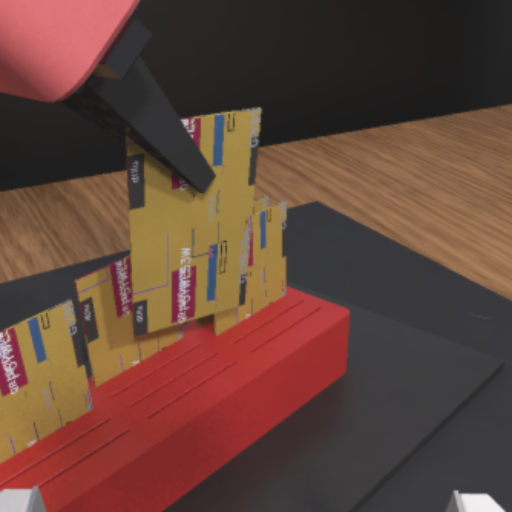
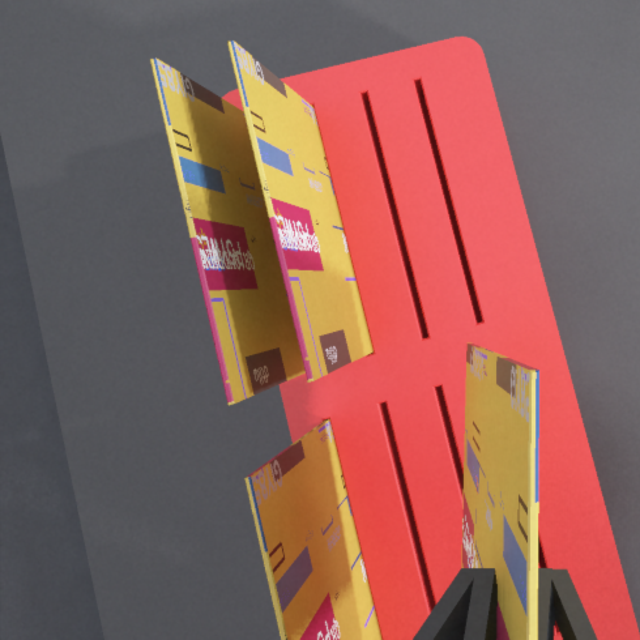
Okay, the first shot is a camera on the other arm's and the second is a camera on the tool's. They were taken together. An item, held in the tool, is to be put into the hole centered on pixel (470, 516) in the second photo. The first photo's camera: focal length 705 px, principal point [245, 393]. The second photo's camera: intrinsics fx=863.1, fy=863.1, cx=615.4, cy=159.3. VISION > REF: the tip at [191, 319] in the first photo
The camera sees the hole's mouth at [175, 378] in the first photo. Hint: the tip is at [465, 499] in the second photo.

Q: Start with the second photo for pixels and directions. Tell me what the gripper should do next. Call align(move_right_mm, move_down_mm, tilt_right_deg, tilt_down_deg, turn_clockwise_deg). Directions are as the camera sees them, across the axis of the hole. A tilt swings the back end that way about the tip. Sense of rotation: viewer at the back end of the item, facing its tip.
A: align(-0.4, 9.9, -7, 2, -16)
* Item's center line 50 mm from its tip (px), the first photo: [194, 212]
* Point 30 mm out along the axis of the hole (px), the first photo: [169, 319]
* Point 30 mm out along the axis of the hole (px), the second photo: [460, 564]
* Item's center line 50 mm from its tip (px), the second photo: [491, 581]
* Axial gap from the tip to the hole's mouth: 26.7 mm
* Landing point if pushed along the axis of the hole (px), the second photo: [473, 466]
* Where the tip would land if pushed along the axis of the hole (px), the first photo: [195, 371]

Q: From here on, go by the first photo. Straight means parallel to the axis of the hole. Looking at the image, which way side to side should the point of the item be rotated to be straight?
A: Right

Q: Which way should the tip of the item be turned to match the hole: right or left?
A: Right
